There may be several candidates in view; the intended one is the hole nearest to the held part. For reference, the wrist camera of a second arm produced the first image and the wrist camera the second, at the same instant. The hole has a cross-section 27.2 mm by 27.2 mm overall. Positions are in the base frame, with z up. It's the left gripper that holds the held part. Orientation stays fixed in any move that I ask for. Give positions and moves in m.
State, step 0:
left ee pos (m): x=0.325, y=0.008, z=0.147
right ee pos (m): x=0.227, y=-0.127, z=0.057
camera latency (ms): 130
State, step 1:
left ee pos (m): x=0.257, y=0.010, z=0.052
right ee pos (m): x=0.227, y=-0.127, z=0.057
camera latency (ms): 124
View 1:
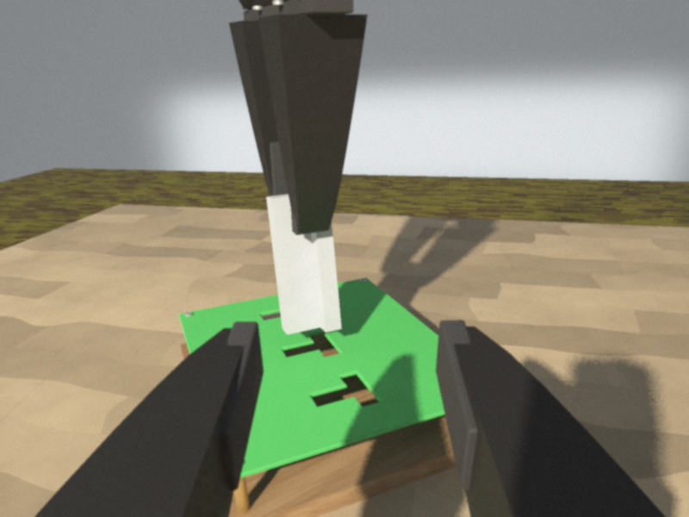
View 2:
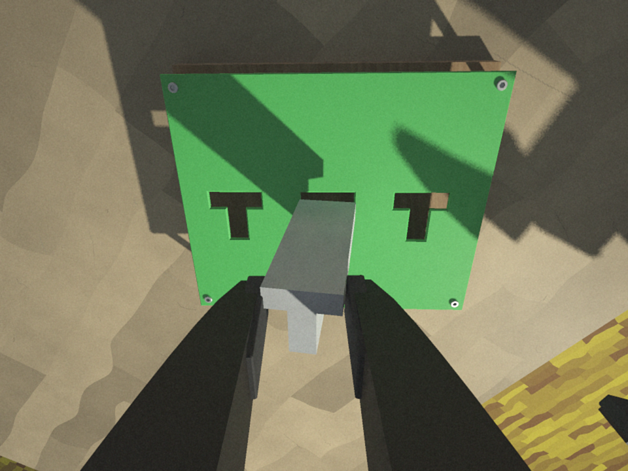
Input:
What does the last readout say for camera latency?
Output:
124 ms
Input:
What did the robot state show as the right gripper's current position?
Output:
x=0.227, y=-0.127, z=0.057
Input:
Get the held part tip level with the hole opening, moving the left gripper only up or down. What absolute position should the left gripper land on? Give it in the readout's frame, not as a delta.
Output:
x=0.257, y=0.010, z=0.040
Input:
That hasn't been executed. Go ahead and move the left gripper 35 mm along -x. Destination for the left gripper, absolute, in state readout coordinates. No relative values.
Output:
x=0.222, y=0.010, z=0.052
